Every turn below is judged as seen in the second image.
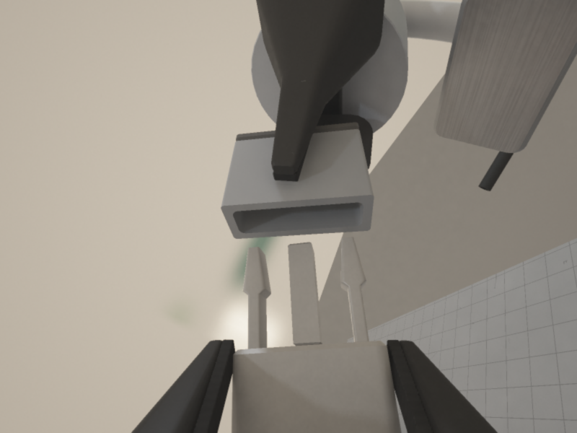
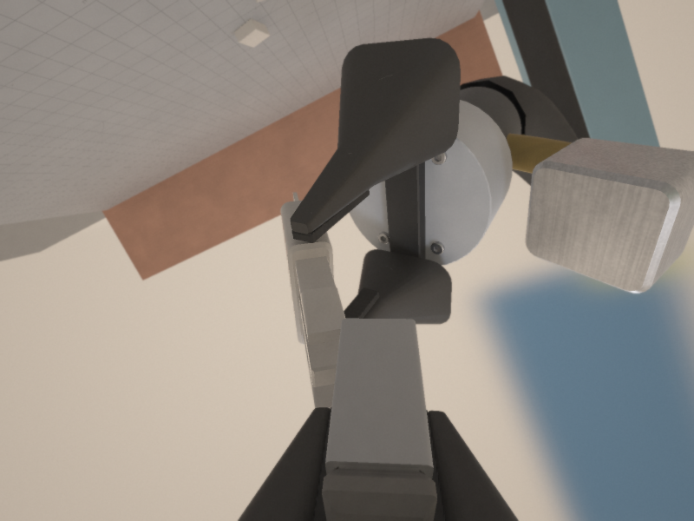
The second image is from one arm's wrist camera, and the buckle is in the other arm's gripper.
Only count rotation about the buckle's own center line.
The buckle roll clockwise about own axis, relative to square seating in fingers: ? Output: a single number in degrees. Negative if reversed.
6

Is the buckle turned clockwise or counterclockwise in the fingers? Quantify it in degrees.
6° clockwise
